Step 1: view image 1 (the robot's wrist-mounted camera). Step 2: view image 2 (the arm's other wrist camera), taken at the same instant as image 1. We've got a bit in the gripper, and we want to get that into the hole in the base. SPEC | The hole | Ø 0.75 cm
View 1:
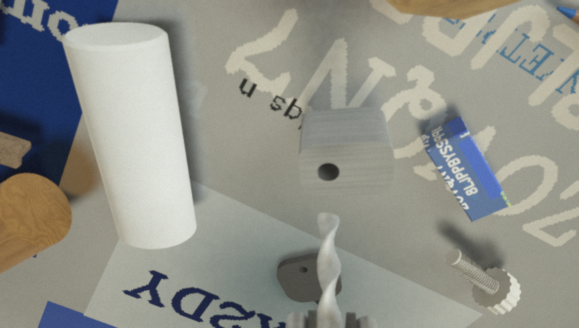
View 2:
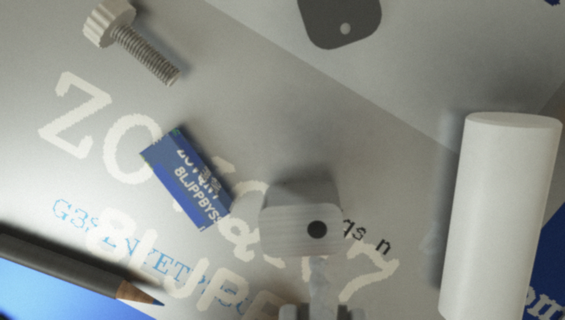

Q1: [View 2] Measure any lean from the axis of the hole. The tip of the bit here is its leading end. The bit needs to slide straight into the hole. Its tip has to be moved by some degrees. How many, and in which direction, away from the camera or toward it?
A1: 7 degrees, toward the camera.
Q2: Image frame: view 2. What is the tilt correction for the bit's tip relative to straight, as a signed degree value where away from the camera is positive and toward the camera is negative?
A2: -7°
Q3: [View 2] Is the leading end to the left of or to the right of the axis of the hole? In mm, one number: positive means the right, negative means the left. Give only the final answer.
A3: +0.1
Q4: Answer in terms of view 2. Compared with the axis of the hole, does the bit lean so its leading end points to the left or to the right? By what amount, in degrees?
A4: 0°
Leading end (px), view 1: (328,216)
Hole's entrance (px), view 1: (328,172)
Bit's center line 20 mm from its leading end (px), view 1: (329,274)
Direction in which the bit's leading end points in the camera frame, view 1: [0.06, -0.67, 0.74]
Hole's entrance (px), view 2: (317,229)
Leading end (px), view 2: (318,260)
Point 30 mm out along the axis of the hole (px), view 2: (319,273)
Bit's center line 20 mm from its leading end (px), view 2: (320,289)
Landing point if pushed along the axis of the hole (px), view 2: (317,230)
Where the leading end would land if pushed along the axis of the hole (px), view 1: (328,171)
